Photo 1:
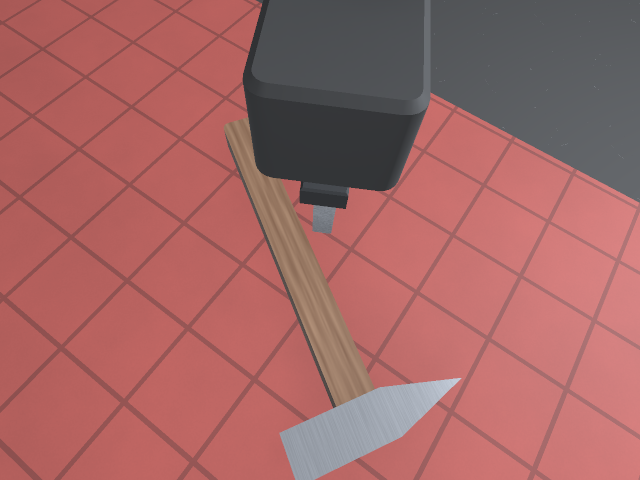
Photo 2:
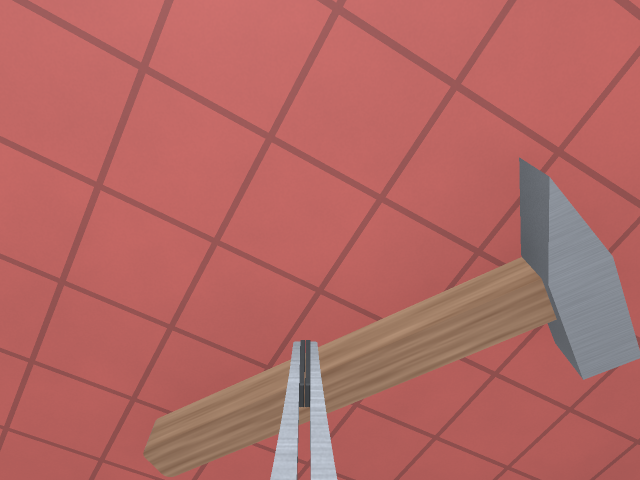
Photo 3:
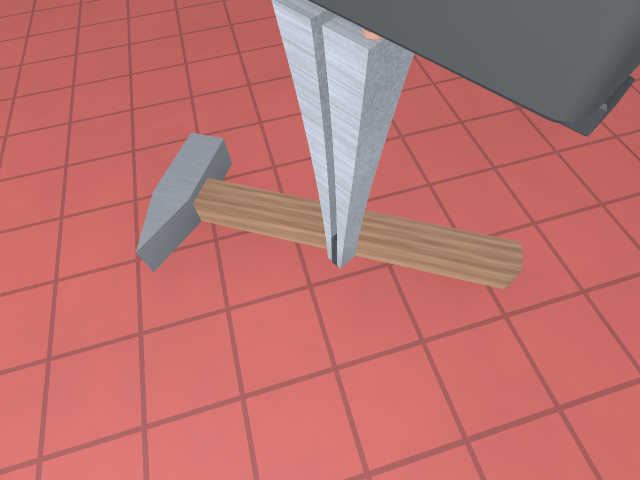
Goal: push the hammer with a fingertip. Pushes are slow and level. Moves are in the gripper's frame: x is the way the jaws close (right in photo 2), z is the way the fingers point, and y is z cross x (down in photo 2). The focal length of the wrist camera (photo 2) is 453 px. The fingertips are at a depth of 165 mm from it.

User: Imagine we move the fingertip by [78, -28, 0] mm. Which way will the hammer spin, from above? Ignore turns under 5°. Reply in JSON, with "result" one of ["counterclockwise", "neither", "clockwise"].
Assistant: {"result": "counterclockwise"}
